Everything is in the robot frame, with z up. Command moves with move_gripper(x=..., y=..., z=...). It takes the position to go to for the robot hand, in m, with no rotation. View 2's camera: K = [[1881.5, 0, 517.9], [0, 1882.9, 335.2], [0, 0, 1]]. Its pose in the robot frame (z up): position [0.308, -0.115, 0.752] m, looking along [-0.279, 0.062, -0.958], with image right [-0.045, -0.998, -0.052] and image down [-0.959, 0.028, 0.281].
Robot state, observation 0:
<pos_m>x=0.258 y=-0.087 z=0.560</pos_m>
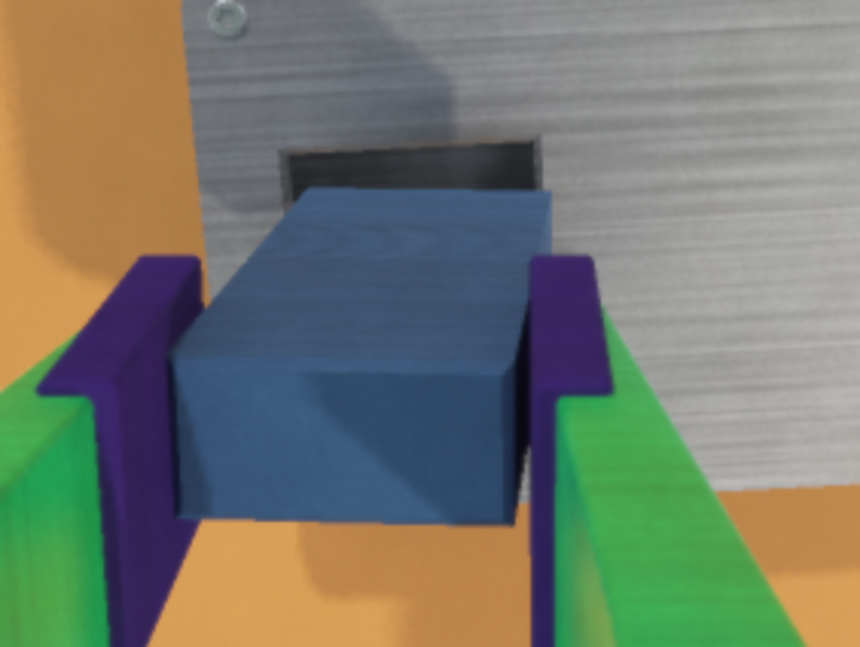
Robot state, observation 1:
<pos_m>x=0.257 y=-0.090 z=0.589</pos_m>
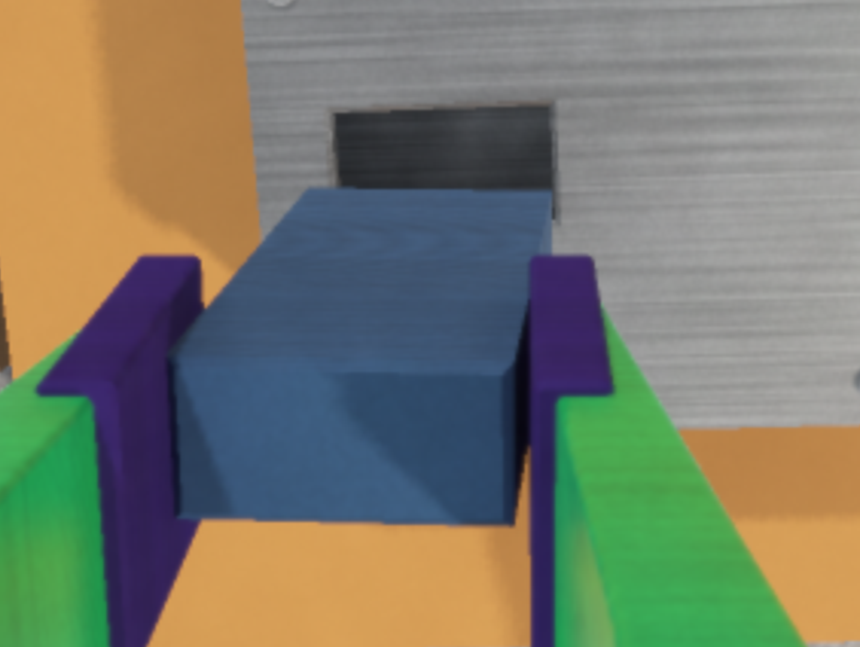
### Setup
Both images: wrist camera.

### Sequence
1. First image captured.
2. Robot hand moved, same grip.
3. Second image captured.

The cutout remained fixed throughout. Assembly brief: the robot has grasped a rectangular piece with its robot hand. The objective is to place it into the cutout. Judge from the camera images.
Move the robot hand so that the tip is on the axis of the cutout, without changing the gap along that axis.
move_gripper(x=0.259, y=-0.088, z=0.589)
